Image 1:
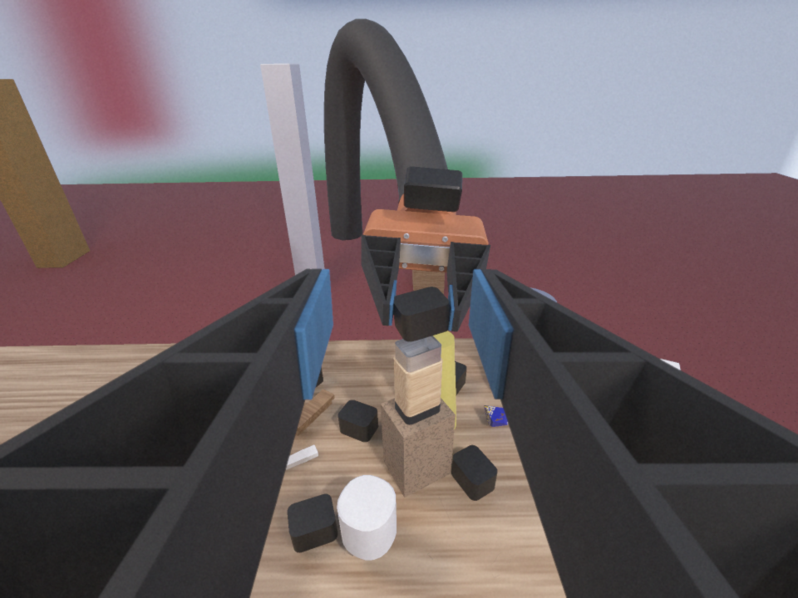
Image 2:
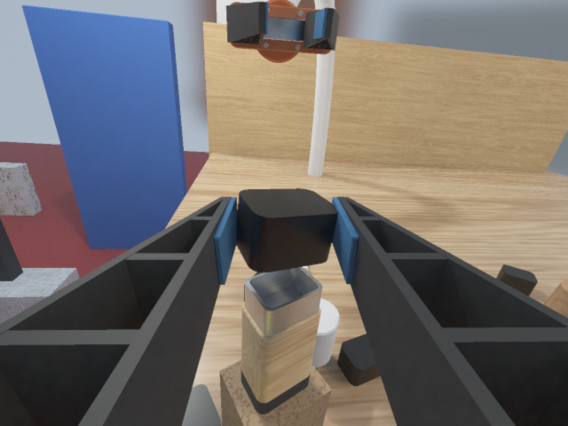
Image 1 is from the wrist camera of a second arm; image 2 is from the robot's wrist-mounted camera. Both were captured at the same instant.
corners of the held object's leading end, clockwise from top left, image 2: (232, 237), (301, 230), (333, 262), (252, 275)
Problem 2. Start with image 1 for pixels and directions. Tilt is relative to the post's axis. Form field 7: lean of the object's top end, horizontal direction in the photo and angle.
Left, 3.7°
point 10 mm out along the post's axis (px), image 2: (285, 265)
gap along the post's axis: 1.68 cm
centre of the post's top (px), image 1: (418, 343)
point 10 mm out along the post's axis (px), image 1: (418, 332)
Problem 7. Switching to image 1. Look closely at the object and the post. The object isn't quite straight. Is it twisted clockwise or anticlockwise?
clockwise
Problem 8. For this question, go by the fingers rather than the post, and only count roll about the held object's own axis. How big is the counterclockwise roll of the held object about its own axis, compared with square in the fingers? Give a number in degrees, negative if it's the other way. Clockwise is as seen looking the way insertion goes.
24.4
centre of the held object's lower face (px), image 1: (421, 326)
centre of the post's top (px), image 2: (284, 283)
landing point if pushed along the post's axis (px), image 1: (421, 345)
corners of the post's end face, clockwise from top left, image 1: (393, 342), (427, 330), (443, 345), (407, 358)
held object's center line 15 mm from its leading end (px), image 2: (286, 217)
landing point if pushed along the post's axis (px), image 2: (278, 281)
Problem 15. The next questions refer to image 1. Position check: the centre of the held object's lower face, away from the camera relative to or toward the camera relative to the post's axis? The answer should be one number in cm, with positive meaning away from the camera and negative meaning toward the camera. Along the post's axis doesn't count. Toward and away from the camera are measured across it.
-0.15
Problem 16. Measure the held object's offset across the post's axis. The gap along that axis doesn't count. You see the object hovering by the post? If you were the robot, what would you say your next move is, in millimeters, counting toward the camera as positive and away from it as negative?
-1.5 mm
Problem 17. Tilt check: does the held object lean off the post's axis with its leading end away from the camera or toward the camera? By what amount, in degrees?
1.7 degrees away
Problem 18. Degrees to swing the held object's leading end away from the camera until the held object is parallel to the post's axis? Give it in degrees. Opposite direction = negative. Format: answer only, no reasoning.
-1.7
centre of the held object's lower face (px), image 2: (281, 249)
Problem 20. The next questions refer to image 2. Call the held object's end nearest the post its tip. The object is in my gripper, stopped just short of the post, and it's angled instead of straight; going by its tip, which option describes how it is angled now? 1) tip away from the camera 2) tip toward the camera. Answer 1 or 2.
2
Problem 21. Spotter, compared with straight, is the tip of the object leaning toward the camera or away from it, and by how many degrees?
Toward the camera, 2.0°
